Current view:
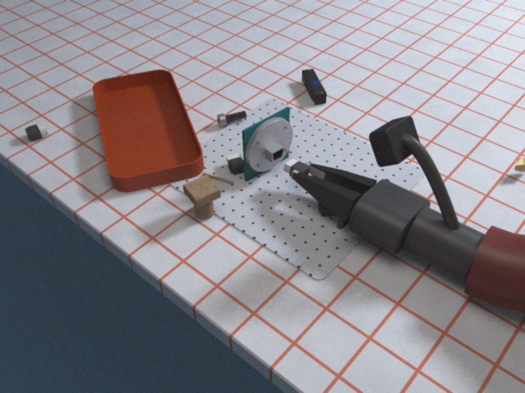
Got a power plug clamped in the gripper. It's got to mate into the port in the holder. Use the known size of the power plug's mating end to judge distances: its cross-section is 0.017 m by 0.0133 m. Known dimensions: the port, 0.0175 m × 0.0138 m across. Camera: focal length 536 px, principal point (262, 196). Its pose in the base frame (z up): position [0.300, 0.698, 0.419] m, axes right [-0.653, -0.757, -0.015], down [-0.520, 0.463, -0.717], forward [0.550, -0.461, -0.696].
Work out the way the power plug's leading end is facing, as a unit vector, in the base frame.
[0.98, 0.19, 0.01]

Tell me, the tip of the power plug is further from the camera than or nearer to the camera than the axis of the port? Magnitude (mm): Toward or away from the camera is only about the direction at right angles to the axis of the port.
Unclear from this view: somewhere between 1 mm further and 11 mm further. I'd look again from closer, or from another side.

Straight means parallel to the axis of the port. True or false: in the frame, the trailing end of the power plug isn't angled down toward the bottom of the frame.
True

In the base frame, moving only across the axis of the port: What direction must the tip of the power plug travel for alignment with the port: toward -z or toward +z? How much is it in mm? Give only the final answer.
5 mm +z

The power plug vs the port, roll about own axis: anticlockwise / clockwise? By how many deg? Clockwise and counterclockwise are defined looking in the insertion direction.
Hard to tell from this view: probably between 38 degrees clockwise and 6 degrees clockwise. I'd look again from closer, or from another side.
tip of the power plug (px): (287, 165)
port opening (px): (277, 154)
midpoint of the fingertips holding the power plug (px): (298, 169)
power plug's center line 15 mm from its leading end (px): (297, 170)
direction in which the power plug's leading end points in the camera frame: [-0.78, -0.43, 0.45]
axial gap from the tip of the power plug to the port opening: 19 mm
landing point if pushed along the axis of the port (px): (277, 157)
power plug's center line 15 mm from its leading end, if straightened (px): (296, 171)
